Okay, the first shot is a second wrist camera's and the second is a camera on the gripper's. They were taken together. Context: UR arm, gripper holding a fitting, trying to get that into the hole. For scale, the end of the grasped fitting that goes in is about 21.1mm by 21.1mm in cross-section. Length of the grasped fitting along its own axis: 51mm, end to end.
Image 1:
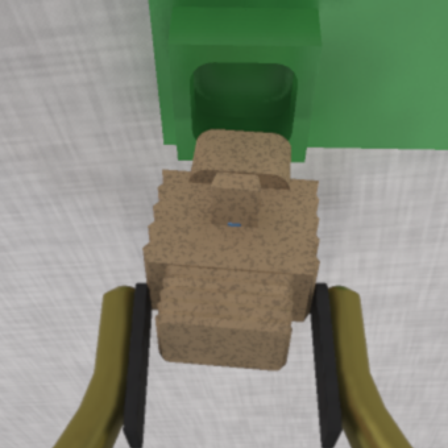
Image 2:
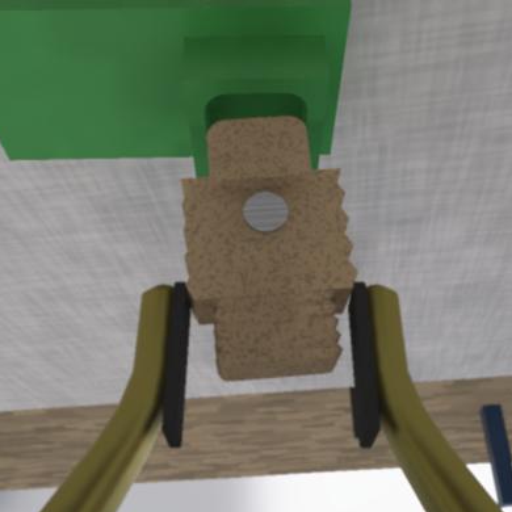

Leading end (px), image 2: (256, 147)
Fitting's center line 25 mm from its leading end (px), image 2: (266, 248)
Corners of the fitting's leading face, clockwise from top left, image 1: (198, 128), (290, 134), (282, 205), (199, 199)
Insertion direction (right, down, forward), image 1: [0.03, -0.84, 0.54]
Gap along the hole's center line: 11.8 mm
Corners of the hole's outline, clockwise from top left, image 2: (202, 94), (309, 92), (302, 165), (210, 167)
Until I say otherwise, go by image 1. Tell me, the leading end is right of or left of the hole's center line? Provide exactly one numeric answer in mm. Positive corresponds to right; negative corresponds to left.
0.1
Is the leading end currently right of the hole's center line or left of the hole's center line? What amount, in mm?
0.1 mm right
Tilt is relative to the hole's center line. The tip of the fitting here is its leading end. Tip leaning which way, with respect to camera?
Away from the camera.
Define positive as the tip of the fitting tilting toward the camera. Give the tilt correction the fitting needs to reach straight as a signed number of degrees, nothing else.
7
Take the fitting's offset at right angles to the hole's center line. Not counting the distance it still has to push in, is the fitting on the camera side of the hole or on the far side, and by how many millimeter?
On the far side, 7.4 mm.
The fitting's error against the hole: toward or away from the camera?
Away
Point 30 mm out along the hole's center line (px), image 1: (241, 205)
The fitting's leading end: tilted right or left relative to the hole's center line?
Right
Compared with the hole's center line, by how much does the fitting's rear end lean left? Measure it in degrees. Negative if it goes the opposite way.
4
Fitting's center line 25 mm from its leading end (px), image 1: (233, 244)
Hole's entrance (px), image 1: (242, 109)
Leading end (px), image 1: (242, 169)
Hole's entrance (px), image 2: (256, 132)
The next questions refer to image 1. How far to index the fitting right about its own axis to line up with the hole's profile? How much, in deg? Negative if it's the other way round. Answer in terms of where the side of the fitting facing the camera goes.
-1
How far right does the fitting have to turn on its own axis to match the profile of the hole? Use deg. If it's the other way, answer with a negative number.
-1
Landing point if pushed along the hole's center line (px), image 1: (243, 134)
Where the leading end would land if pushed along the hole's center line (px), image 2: (255, 109)
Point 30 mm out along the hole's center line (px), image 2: (259, 234)
